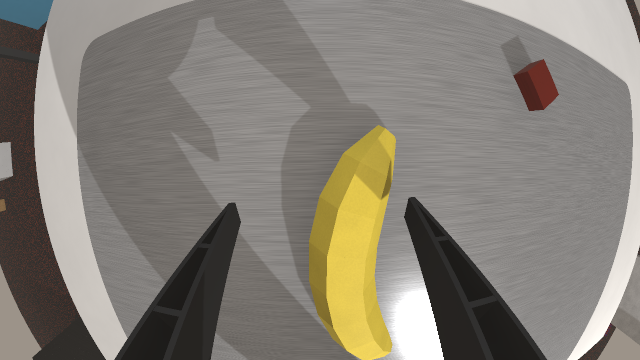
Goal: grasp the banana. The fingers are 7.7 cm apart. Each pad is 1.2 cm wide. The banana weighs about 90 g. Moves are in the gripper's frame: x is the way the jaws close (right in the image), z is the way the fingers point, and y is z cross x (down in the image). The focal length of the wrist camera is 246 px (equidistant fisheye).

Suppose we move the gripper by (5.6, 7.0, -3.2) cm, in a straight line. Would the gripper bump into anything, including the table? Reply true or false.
true

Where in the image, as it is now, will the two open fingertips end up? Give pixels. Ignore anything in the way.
(357, 336) and (473, 315)
